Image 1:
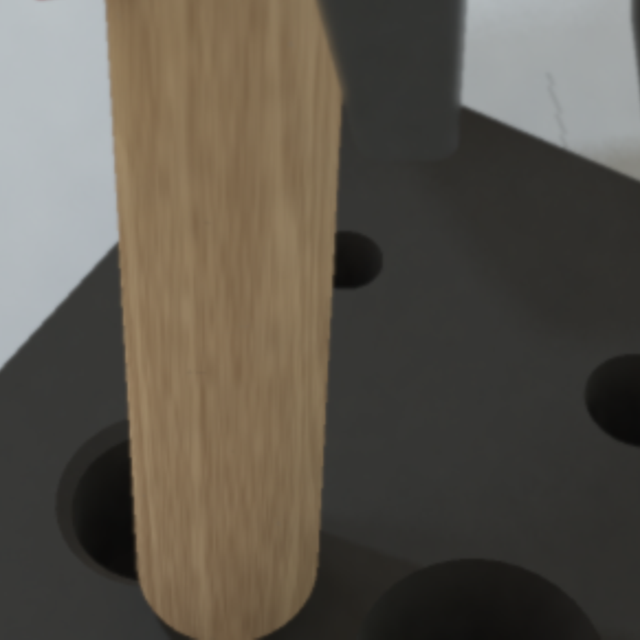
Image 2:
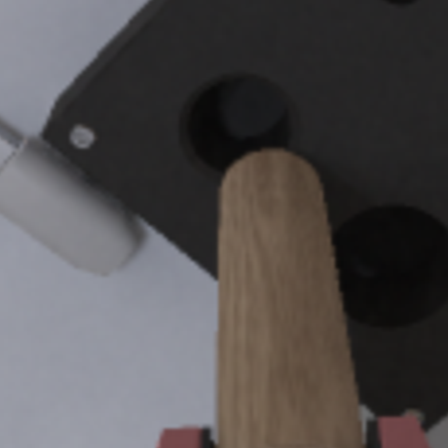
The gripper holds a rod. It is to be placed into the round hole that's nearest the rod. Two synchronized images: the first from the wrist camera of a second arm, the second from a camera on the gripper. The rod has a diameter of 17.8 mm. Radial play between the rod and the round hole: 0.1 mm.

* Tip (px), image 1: x=228, y=561
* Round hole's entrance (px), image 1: x=157, y=496
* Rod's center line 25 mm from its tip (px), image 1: x=227, y=406
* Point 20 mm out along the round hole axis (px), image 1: x=150, y=376
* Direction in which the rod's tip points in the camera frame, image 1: [-0.04, 0.76, 0.65]
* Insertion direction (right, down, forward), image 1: [-0.03, 0.76, 0.65]
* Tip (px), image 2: x=271, y=197
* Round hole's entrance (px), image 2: x=239, y=130
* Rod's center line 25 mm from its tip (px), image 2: x=275, y=256
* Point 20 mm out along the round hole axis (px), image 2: x=239, y=170
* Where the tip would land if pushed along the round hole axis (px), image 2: x=270, y=189
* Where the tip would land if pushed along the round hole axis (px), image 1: x=228, y=580
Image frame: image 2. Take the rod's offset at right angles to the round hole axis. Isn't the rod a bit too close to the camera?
No
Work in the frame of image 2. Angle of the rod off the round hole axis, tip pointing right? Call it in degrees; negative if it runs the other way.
-1
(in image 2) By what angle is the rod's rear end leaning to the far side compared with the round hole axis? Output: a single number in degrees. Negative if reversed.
0
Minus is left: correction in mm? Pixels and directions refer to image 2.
-5 mm
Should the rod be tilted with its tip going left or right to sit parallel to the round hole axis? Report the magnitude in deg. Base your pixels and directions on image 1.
1 degree right
